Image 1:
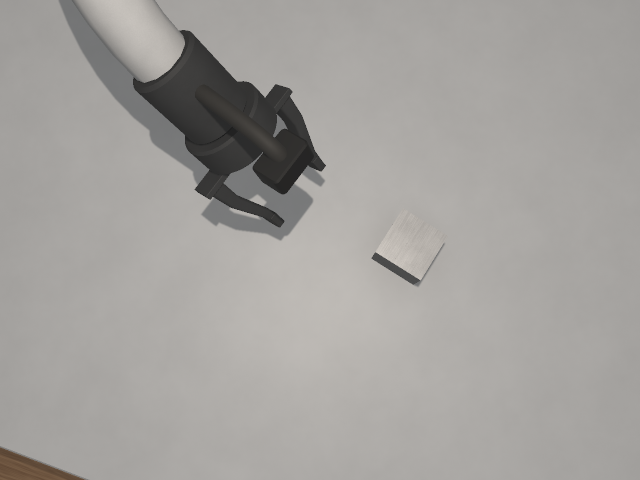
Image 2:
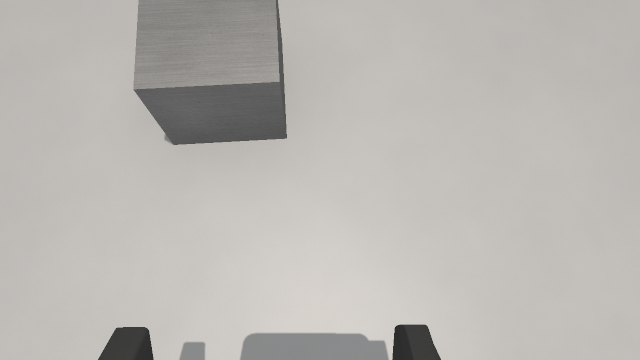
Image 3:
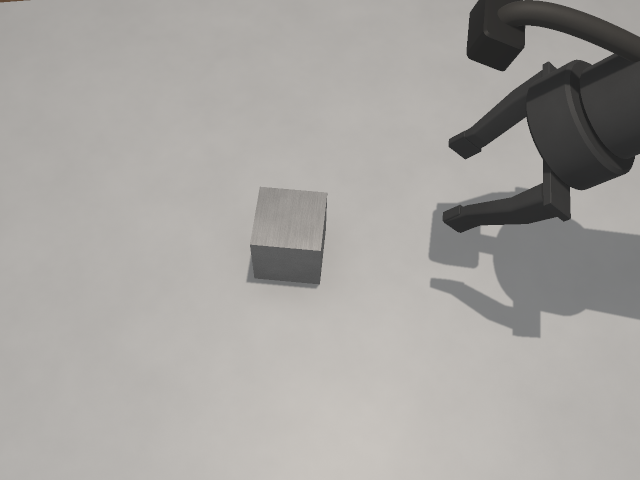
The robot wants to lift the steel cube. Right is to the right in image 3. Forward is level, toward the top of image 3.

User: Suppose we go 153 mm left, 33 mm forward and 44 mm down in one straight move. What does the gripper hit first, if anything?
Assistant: The steel cube
